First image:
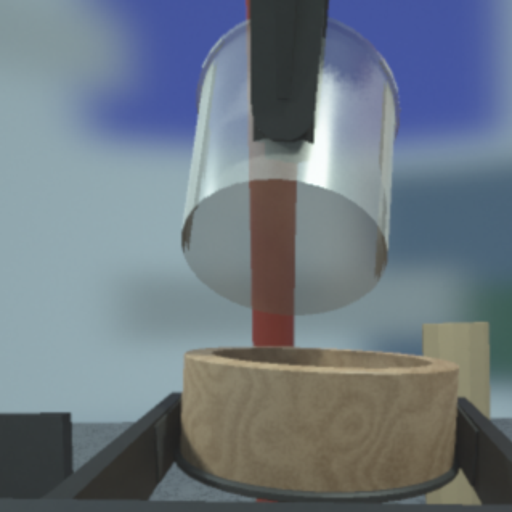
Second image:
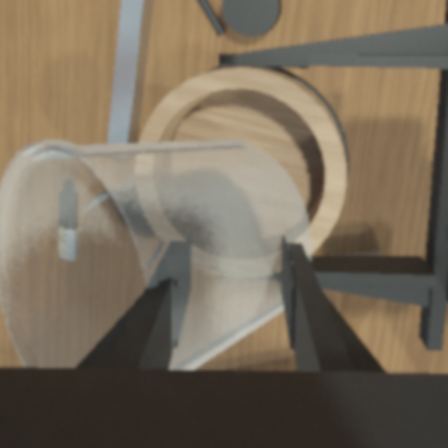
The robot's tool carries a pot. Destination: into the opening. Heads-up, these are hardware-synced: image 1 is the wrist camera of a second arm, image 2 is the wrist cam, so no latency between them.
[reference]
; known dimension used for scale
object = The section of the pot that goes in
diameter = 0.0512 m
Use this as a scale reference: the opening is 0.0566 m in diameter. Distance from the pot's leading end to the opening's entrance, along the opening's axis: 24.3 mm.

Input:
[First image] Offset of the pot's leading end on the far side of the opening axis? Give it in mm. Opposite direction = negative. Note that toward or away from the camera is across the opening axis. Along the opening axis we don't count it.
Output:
-3.5

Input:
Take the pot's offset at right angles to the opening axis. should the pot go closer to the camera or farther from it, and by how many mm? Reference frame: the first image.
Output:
farther from the camera, 3.5 mm

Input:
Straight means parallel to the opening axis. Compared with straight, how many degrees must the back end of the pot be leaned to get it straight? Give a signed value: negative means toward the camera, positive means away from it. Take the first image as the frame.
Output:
-33°

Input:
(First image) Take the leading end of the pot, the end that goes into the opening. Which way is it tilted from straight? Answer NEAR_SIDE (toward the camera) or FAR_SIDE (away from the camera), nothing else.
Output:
NEAR_SIDE
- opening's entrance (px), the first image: (322,356)
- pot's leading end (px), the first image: (285,259)
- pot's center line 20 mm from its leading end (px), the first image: (291,201)
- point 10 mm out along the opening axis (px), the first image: (324,317)
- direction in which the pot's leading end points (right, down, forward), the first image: [-0.03, 0.86, -0.52]
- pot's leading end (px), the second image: (237,229)
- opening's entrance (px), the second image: (237,175)
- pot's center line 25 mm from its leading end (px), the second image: (170,250)
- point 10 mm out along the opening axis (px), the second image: (232,182)
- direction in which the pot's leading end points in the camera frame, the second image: [0.66, -0.11, 0.74]
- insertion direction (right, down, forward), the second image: [0.15, -0.15, 0.98]
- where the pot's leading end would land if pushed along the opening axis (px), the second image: (248,207)
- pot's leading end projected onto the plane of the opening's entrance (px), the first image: (281,355)

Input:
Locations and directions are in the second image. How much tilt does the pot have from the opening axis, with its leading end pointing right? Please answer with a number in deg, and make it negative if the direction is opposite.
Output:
33

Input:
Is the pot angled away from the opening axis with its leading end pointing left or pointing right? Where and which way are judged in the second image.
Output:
right
